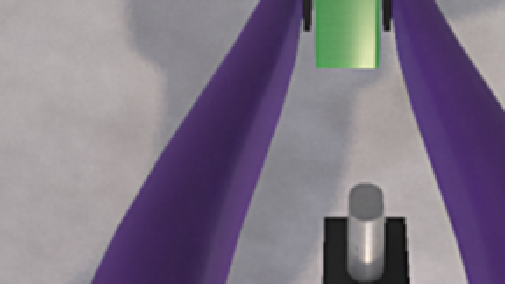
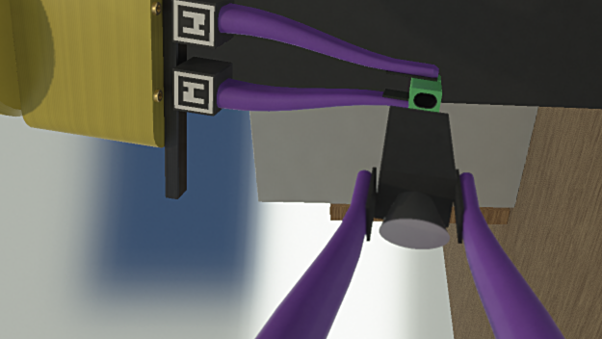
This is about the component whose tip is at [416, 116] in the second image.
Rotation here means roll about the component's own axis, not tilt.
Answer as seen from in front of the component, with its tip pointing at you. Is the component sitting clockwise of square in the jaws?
no

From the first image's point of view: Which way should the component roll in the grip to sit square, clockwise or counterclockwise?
clockwise

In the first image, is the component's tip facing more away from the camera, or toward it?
toward

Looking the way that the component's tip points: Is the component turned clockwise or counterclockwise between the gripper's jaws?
clockwise
